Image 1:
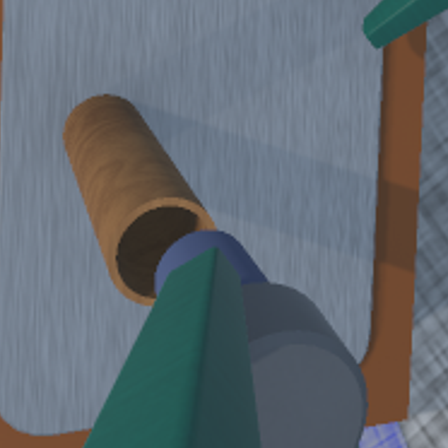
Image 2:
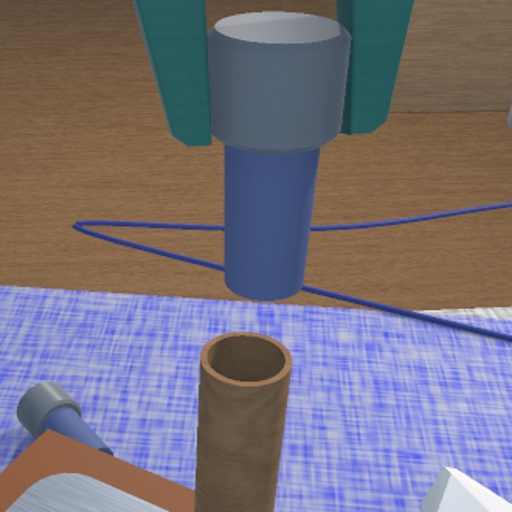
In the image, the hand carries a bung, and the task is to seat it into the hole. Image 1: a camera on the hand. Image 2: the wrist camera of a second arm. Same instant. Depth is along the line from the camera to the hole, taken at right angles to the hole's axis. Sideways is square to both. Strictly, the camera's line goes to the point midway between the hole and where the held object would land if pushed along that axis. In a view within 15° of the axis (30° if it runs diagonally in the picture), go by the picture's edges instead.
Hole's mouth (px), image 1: (164, 252)
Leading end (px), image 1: (203, 275)
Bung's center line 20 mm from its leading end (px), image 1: (237, 342)
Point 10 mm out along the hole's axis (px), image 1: (176, 276)
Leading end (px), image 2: (263, 280)
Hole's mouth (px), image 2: (246, 357)
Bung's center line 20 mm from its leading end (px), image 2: (270, 163)
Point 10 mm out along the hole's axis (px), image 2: (249, 311)
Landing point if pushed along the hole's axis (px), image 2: (255, 368)
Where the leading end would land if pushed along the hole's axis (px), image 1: (178, 232)
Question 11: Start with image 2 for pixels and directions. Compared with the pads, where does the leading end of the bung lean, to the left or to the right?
Left
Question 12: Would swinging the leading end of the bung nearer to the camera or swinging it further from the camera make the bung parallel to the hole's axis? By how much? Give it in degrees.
1 deg further
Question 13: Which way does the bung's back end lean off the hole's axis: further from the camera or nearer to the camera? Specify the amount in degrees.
1 deg further
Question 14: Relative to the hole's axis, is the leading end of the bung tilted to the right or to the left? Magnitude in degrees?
2 deg right
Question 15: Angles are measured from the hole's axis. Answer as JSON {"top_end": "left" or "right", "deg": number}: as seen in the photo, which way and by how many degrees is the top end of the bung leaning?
{"top_end": "left", "deg": 2}
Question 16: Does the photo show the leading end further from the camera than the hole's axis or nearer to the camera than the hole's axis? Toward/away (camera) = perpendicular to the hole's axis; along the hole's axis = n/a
Nearer
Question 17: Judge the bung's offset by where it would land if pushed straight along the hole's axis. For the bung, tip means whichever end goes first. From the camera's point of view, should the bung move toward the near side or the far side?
Toward the far side.
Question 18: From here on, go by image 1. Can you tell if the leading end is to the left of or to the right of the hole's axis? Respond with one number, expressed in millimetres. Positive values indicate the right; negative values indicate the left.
3.1
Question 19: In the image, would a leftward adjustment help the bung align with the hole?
Yes
